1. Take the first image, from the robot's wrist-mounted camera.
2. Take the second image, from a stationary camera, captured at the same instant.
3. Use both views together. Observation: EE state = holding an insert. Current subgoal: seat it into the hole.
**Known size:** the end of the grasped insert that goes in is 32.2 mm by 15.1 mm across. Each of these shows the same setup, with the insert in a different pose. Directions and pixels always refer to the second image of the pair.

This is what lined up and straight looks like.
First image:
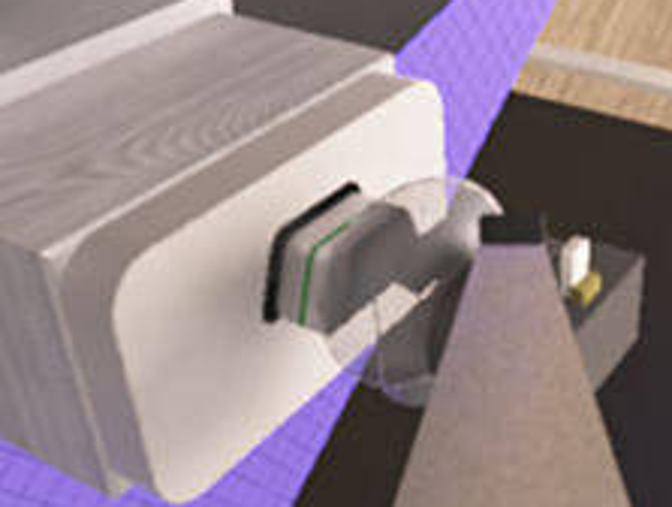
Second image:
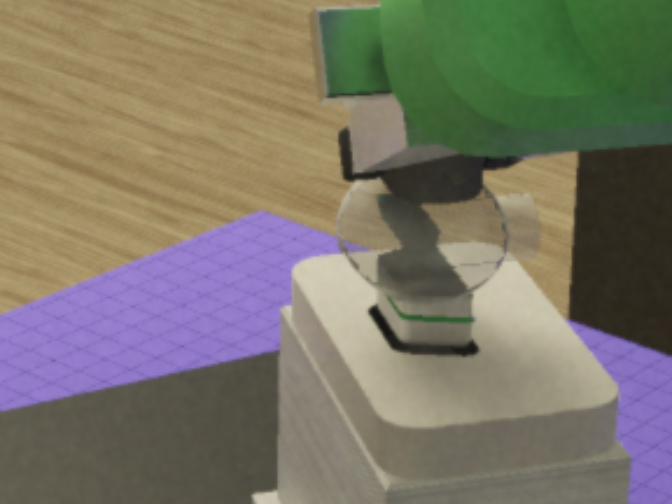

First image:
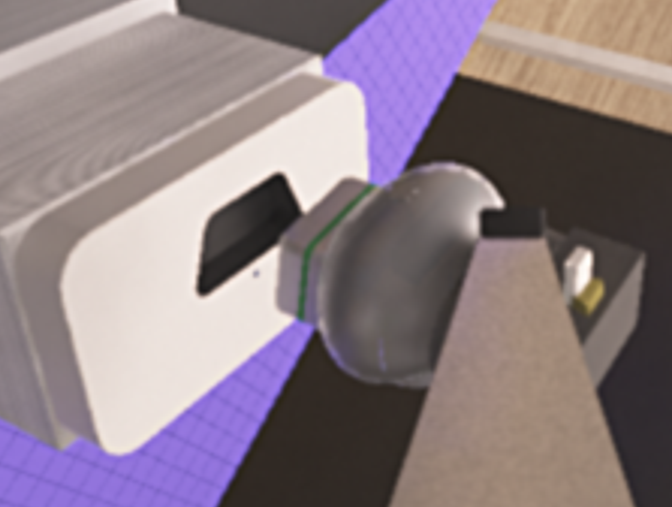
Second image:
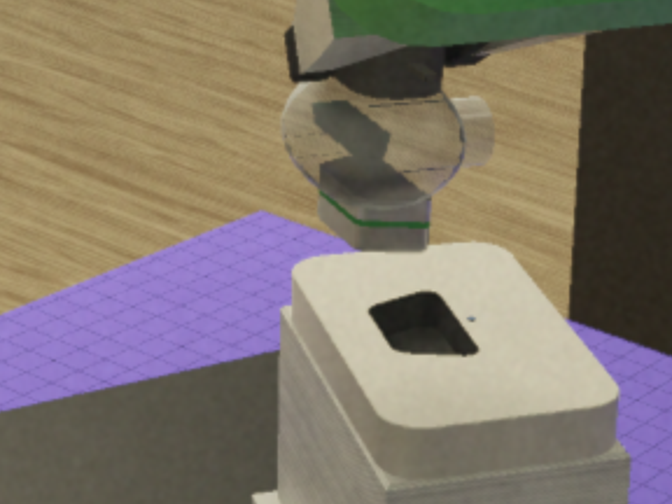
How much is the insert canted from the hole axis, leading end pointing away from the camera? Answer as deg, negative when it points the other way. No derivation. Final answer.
-2

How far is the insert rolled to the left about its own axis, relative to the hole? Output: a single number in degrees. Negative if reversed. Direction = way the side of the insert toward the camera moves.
-8

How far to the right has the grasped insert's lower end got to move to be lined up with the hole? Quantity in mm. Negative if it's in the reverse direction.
12.2

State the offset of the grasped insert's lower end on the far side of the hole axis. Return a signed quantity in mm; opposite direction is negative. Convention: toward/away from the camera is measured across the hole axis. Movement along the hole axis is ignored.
-16.3

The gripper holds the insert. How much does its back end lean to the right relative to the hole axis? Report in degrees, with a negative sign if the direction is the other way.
2
